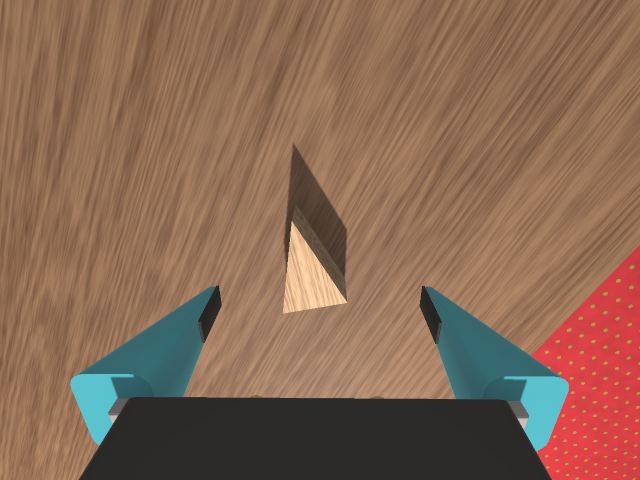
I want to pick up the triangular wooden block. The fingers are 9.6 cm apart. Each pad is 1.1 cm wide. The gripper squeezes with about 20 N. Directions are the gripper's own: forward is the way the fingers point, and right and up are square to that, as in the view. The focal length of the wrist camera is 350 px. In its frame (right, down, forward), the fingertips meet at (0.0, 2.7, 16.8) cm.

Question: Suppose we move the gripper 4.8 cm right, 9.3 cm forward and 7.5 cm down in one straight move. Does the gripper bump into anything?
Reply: Yes

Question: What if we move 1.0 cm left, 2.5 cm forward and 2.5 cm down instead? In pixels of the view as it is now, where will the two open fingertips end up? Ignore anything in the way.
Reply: (221, 307) and (388, 308)

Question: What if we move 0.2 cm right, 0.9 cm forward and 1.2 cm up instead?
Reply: (227, 263) and (423, 263)
